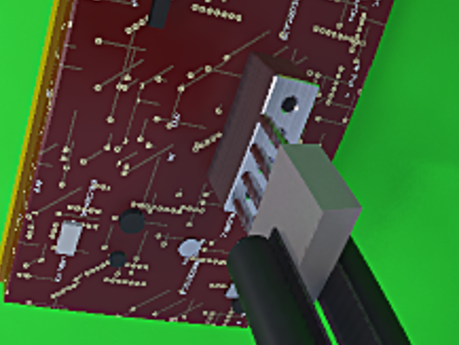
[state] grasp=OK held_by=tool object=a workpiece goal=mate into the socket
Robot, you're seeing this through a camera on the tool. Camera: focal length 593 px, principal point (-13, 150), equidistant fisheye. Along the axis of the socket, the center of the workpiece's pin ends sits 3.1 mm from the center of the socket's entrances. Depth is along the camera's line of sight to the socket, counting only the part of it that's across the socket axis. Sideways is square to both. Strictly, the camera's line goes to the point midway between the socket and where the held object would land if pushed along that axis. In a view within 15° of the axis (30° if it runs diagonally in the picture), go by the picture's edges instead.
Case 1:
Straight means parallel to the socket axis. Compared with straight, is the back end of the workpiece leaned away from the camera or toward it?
Away from the camera

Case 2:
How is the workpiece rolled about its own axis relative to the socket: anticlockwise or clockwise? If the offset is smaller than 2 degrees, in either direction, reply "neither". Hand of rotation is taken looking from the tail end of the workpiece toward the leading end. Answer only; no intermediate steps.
anticlockwise

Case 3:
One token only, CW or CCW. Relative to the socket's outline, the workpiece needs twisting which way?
CW

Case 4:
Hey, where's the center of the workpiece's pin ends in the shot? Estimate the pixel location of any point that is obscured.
(251, 162)

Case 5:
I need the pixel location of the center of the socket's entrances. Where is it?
(272, 151)

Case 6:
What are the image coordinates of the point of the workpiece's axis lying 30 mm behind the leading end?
(301, 256)

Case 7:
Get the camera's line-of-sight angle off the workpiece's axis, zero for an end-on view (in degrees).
44 degrees

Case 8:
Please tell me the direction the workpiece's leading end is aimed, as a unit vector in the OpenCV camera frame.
[-0.01, -0.59, 0.81]

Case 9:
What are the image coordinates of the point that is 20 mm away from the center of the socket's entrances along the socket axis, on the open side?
(305, 197)

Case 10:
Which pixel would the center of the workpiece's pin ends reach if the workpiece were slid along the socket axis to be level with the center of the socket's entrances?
(247, 155)

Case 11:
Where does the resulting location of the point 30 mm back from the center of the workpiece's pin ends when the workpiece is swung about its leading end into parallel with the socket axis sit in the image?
(301, 241)
